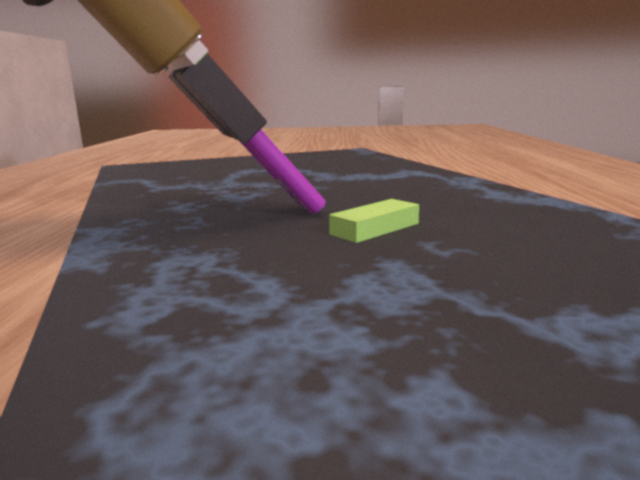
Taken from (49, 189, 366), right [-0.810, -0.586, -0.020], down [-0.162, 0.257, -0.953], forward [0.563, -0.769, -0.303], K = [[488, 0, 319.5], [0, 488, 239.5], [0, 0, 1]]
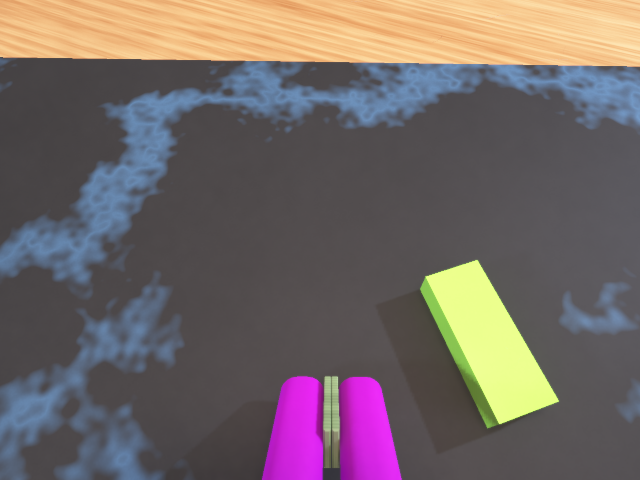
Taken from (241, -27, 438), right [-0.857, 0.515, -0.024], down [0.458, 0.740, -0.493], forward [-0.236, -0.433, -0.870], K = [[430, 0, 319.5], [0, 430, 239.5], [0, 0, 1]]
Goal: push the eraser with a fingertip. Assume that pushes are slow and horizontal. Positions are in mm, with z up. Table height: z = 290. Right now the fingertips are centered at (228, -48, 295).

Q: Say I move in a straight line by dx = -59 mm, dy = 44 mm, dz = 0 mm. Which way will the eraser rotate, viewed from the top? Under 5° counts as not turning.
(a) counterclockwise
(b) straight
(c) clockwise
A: a

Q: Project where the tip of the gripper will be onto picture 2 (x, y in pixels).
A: (571, 415)
